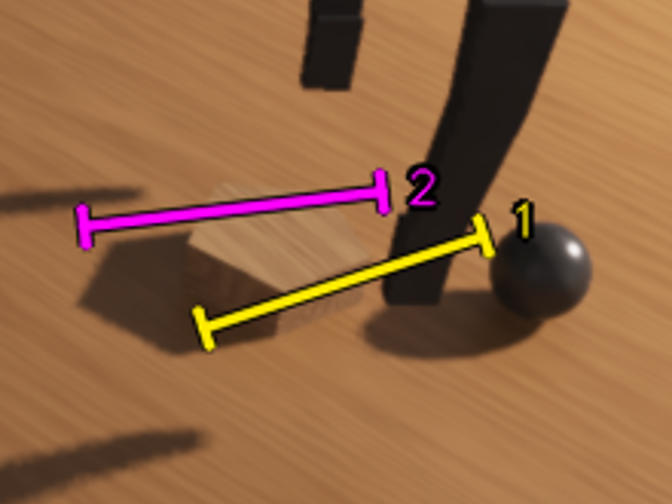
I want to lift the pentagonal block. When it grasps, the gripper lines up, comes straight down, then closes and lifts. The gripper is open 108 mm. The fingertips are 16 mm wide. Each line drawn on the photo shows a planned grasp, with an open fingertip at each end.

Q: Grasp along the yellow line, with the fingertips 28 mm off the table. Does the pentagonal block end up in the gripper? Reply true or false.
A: false
